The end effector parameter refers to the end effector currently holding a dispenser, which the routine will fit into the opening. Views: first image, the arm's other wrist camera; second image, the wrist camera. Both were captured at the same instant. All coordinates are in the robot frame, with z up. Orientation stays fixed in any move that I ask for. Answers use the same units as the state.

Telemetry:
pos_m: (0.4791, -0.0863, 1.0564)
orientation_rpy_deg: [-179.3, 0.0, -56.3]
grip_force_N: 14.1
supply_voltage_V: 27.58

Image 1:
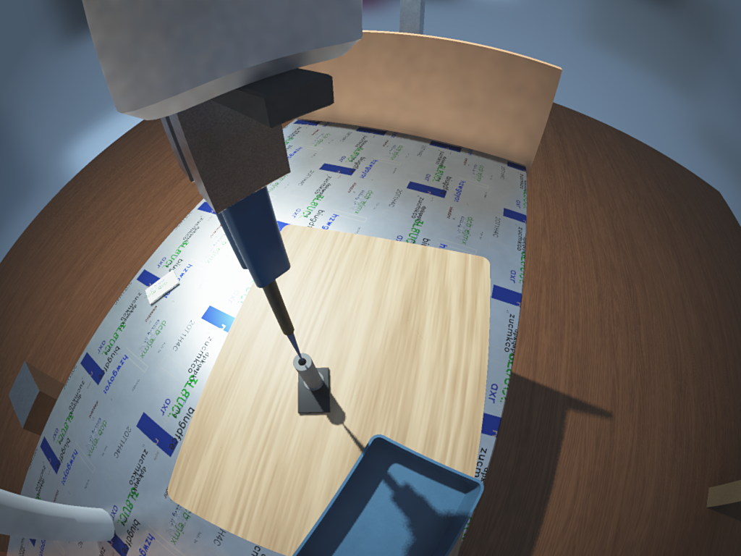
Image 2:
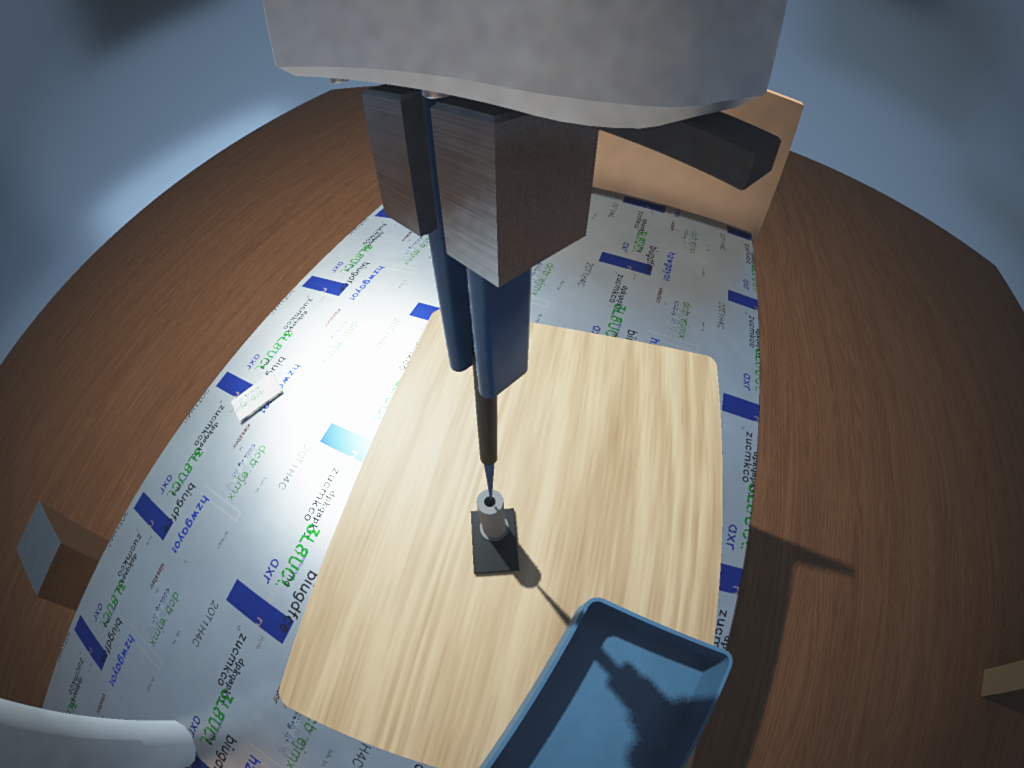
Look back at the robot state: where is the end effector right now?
(0.4791, -0.0863, 1.0564)
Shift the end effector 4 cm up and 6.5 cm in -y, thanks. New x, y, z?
(0.4791, -0.1513, 1.0964)
